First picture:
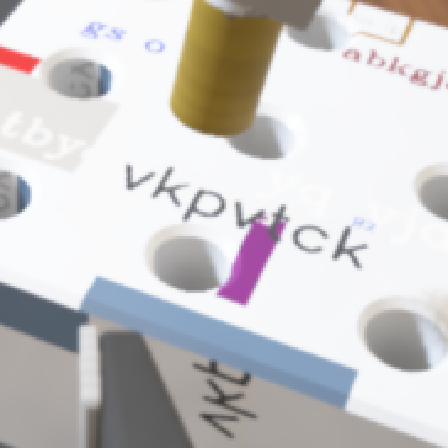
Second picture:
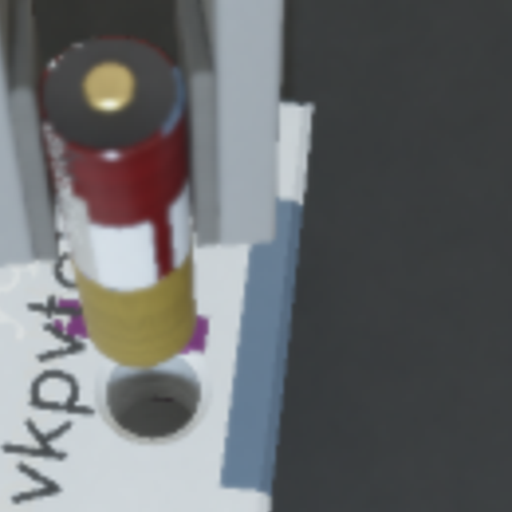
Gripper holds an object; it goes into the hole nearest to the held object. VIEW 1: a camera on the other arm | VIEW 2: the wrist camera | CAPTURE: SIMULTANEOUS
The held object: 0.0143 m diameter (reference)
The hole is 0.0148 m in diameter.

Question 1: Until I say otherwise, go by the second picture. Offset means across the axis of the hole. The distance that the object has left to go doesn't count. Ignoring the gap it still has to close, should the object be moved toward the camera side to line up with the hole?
No
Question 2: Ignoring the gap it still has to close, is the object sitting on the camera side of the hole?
Yes
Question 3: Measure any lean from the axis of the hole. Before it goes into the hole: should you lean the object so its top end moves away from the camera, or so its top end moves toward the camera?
toward
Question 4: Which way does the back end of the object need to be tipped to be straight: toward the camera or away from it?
The back end needs to be tipped toward the camera.
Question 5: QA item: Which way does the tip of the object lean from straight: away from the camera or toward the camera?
The tip leans 4° toward the camera.
